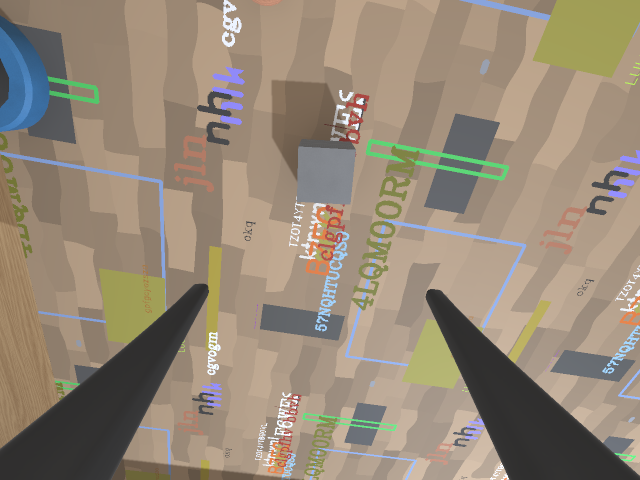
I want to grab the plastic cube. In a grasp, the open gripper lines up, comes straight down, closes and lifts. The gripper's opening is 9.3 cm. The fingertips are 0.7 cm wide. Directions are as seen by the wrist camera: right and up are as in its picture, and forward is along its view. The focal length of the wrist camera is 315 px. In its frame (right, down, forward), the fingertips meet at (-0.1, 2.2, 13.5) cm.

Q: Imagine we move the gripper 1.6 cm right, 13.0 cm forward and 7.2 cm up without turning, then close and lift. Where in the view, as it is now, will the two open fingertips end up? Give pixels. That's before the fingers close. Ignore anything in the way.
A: (282, 179) and (392, 182)

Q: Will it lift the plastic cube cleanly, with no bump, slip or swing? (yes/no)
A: yes

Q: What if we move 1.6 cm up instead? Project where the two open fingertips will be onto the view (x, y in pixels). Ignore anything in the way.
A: (208, 251) and (426, 257)

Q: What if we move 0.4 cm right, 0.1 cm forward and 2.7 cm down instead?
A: (220, 350) and (435, 355)

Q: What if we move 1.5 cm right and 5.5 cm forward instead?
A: (266, 274) and (420, 278)

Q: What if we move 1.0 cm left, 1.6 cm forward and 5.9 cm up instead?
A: (200, 160) and (393, 165)

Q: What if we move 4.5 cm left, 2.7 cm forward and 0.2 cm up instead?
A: (139, 277) and (320, 281)

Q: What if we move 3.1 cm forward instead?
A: (229, 280) and (406, 284)

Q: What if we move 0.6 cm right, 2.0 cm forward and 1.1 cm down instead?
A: (236, 304) and (425, 308)

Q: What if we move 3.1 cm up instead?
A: (208, 216) and (426, 221)
